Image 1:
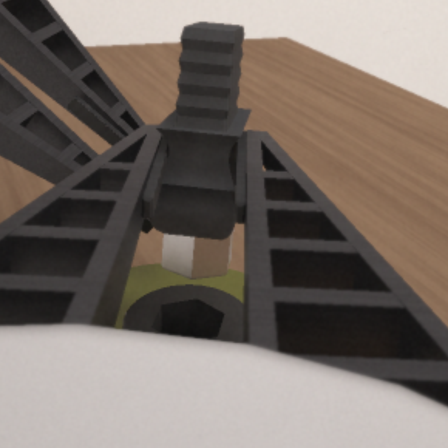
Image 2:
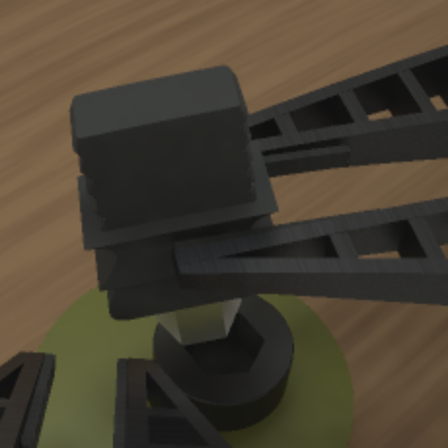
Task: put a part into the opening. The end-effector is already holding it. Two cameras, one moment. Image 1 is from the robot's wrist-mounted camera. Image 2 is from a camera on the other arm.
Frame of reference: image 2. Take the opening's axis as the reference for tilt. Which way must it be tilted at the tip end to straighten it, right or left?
left
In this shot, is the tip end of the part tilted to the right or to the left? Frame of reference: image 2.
It's tilted to the right.
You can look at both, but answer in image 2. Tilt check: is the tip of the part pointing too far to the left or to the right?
right
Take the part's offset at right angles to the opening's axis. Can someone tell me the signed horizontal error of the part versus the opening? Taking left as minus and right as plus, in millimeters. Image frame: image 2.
-6 mm
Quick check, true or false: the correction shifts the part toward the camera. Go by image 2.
False
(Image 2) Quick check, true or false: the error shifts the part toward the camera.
True
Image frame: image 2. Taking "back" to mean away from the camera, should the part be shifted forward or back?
back
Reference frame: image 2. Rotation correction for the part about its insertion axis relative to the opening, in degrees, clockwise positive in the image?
+4
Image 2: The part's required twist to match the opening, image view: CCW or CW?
CW
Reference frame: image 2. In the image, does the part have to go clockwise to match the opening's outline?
Yes.
